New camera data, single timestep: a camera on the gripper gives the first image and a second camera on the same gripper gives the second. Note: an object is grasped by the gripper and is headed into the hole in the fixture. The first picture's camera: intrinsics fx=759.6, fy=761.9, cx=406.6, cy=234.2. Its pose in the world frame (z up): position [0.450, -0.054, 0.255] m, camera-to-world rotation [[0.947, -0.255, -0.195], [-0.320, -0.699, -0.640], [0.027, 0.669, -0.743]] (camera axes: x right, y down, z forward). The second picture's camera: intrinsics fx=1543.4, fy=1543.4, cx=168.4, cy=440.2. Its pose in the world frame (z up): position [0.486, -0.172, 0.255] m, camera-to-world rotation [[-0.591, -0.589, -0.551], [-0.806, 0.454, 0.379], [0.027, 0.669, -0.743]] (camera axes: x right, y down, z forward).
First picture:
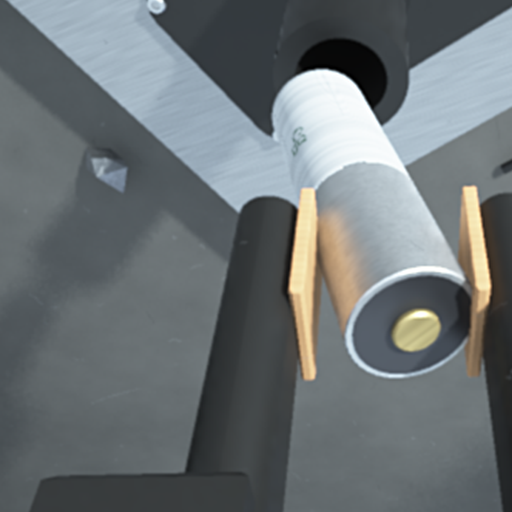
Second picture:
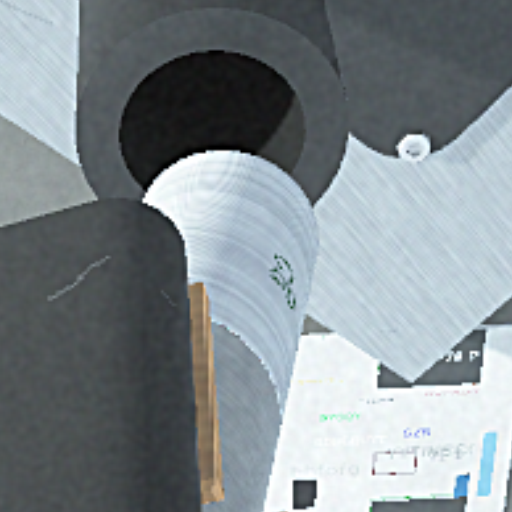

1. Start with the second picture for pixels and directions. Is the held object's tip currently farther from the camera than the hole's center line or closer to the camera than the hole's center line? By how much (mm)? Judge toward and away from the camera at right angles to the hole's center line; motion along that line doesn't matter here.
Farther, 3.9 mm
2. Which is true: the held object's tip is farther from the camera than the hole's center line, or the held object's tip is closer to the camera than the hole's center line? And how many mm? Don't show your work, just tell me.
Farther, 3.9 mm
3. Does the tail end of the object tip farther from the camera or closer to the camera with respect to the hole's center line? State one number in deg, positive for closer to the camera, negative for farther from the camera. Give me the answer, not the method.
13.3
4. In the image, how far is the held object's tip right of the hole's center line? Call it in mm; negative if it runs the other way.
0.5
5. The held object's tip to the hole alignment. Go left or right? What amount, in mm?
Left, 0.5 mm
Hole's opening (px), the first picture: (341, 80)
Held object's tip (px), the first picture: (318, 113)
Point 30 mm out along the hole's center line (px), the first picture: (335, 166)
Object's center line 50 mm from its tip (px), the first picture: (384, 260)
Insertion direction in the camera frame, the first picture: [-0.03, -0.67, 0.74]
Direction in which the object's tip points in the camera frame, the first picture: [-0.28, -0.55, 0.79]
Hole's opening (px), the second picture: (212, 135)
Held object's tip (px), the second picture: (227, 237)
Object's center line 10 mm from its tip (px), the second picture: (213, 277)
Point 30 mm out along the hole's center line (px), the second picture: (228, 310)
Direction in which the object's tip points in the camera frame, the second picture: [0.16, -0.49, 0.86]
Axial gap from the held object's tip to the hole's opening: 13.0 mm
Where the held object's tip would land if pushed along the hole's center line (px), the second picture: (220, 167)
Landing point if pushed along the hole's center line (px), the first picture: (322, 79)
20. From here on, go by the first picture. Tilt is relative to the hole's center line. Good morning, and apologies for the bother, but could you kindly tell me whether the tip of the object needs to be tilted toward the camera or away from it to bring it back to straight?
Toward
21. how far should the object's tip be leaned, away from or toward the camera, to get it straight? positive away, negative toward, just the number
-9.1°
